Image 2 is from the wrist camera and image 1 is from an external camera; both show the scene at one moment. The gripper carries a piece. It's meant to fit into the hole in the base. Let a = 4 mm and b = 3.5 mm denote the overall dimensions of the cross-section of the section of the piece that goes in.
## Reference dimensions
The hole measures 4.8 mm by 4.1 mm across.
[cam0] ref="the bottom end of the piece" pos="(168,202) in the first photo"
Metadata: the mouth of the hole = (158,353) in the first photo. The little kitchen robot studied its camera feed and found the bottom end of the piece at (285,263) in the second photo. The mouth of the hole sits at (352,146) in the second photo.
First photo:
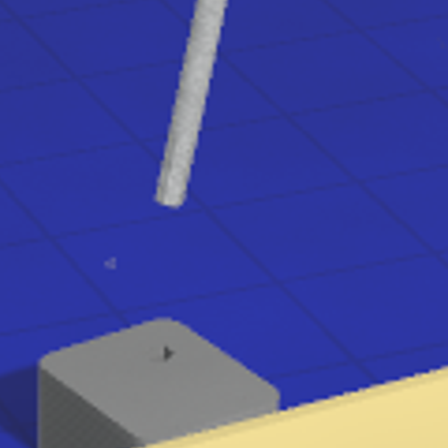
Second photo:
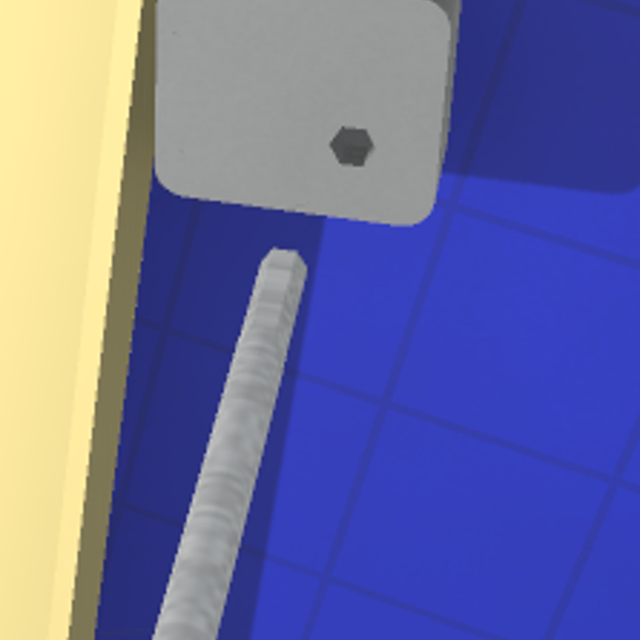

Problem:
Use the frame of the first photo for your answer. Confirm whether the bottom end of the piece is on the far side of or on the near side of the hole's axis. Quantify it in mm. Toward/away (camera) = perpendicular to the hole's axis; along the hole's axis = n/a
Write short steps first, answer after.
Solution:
The first photo: tip at (168,202), hole at (158,353)
The second photo: tip at (285,263), hole at (352,146)
Let g be the gap along the axis, d the offset away from the first photo's camera, and s the offset to the right in the first photo
s ≈ 1.4 mm
In the first photo it looks 21.2 mm out along the axis: 0.88 g + 0.48 d = 21.2
In the second photo it looks -2.2 mm across the axis (right is positive): 0.93 d - 0.37 s = -2.2
Solving: g = 25.1 mm, d = -1.8 mm
Final answer: 1.8 mm to the near side
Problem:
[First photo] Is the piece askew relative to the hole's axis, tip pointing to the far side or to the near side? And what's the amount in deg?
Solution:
9° to the near side
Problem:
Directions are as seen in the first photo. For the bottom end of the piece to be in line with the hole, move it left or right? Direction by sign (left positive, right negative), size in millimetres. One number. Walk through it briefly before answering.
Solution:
Tip at (168,202), hole at (158,353)
Gap along the axis ≈ 25.1 mm
Pushed straight in, it lands at (167,359)
Its miss has a component of 9.4 px right
Scale that way ≈ 6.94 px/mm
Offset = 9.4 / 6.94 = 1.4 mm
Final answer: 1.4
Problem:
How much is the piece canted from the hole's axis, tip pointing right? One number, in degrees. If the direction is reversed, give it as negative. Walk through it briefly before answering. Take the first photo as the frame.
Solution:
Tip at (168,202)
20 mm back along its center line: (196,70)
If it were straight, that would be at (169,74)
The difference has a component of 27.4 px right
At about 7.12 px/mm, that's 27.4 / 7.12 = 3.8 mm
Its back end leans asin(3.8 / 20) = 11° that way, so its tip points left
Final answer: -11
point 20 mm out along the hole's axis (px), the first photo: (159,229)
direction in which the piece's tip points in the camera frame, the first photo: [-0.18, 0.96, 0.21]
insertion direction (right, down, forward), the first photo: [0.03, 0.94, 0.33]
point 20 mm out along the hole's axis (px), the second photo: (320,238)
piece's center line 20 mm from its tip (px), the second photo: (237,441)
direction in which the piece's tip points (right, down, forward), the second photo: [0.25, -0.57, 0.78]
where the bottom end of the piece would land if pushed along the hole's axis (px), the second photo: (330,144)
